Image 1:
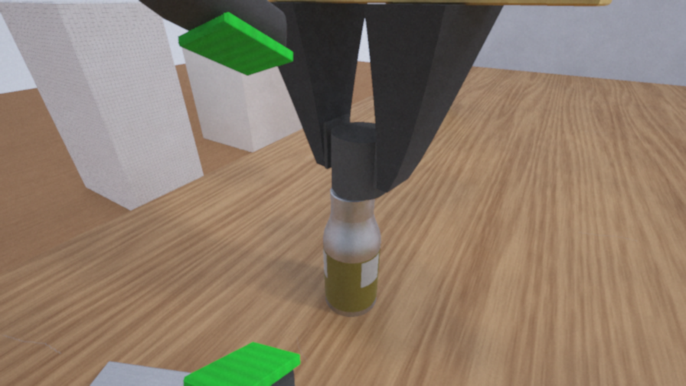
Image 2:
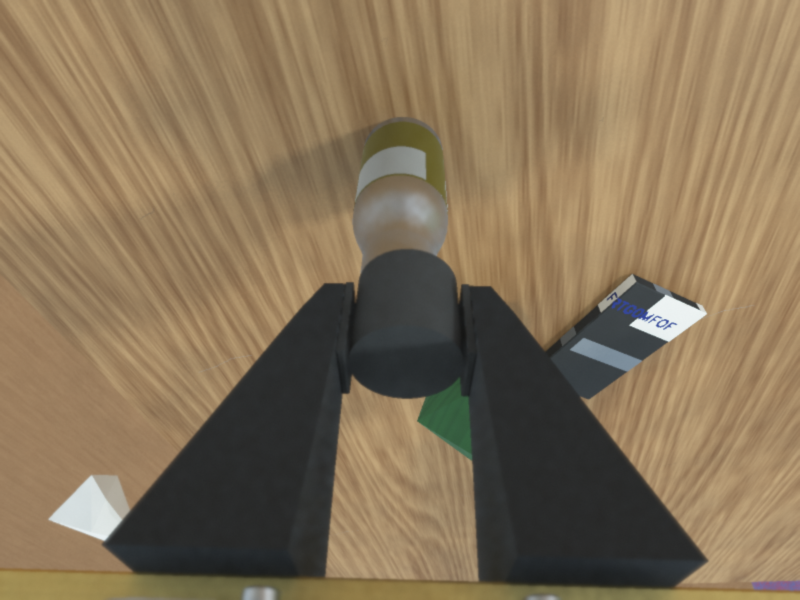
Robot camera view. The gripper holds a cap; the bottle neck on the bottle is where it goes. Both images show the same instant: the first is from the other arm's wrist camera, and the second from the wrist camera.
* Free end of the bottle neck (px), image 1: [352, 189]
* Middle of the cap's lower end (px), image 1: [359, 186]
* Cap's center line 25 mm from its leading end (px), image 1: [362, 133]
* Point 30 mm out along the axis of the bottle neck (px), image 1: [353, 125]
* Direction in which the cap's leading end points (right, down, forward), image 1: [-0.02, 0.86, 0.51]
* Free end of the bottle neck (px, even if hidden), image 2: [397, 286]
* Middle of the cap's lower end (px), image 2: [407, 287]
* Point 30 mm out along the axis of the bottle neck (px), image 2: [394, 379]
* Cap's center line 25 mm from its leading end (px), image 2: [406, 362]
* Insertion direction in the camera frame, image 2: [0.02, -0.70, 0.71]
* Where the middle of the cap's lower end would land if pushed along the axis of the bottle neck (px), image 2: [407, 282]
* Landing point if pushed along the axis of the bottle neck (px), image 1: [359, 189]
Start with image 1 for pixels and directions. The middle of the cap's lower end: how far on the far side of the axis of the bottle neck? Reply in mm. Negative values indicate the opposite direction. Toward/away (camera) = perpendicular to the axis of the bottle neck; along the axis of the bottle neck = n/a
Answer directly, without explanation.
-0.3
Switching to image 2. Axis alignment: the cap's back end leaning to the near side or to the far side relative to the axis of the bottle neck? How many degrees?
Near side, 1°
